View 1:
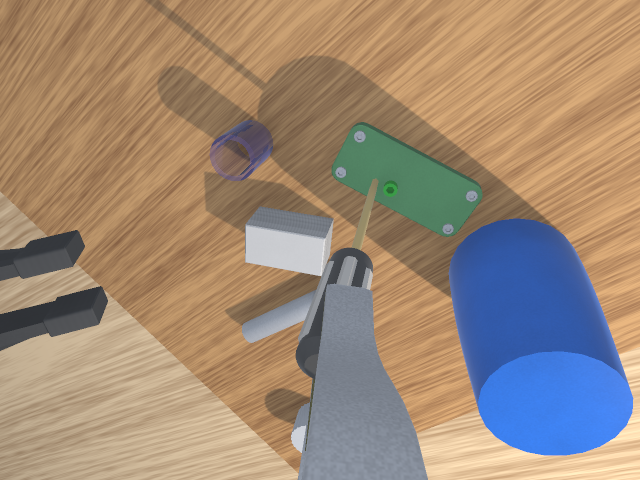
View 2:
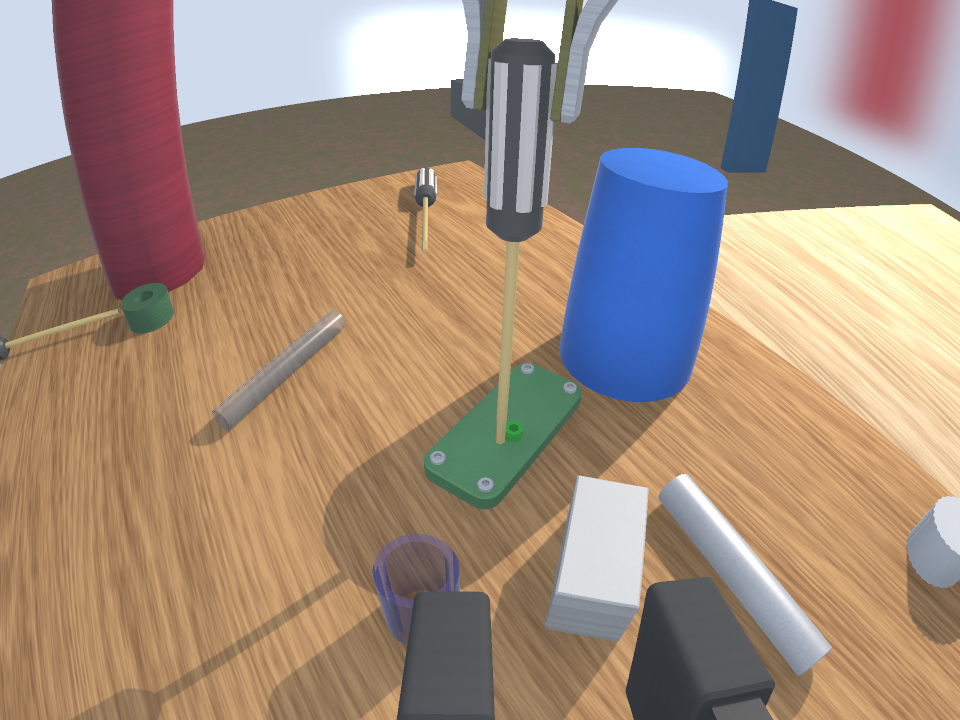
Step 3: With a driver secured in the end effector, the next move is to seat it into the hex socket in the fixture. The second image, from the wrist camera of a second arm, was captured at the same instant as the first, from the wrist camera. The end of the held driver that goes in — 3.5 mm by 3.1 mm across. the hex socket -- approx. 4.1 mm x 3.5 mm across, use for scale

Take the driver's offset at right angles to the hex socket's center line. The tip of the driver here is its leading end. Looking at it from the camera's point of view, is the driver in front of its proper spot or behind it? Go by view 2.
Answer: front
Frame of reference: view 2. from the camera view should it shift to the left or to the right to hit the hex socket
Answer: to the right
